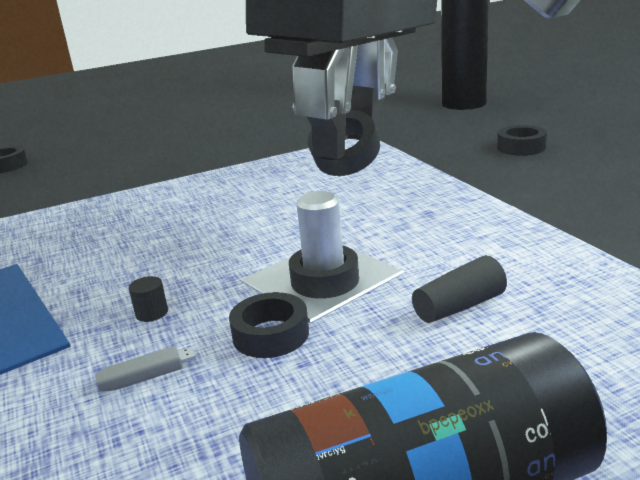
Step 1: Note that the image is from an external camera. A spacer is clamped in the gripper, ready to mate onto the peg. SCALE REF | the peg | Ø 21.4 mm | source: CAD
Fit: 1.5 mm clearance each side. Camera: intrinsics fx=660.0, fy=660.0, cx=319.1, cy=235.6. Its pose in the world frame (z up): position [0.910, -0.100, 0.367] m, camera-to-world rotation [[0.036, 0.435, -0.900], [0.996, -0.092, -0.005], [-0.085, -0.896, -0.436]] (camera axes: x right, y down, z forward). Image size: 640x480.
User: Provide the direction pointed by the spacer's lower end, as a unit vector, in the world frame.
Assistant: [-0.40, 0.23, -0.89]

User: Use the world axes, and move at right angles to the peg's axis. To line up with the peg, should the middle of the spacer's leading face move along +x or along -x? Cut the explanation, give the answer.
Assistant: +x

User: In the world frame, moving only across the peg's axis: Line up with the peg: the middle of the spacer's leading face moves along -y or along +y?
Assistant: -y

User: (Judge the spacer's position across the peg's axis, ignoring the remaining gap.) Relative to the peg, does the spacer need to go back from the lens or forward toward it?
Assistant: Forward toward the lens, 33 mm.

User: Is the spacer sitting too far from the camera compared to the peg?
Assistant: Yes

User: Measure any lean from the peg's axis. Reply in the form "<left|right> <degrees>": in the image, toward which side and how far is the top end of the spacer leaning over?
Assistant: left 12.9

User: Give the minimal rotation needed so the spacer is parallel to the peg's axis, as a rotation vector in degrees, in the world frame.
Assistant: [-14, -24, 0]

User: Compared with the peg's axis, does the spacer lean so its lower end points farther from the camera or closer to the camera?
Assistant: Farther

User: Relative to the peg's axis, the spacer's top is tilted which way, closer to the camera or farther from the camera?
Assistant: Closer

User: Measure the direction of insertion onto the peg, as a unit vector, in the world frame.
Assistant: [0.00, 0.00, -1.00]

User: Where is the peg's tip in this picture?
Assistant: (317, 197)

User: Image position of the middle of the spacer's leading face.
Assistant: (347, 151)

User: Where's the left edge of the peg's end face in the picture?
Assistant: (299, 198)

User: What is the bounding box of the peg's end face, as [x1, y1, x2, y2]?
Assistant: [299, 190, 334, 204]

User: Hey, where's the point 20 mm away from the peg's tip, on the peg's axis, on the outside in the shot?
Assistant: (313, 159)

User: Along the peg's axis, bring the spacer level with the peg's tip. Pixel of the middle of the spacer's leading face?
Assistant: (348, 171)

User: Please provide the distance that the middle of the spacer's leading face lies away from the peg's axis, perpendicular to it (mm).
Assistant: 38 mm
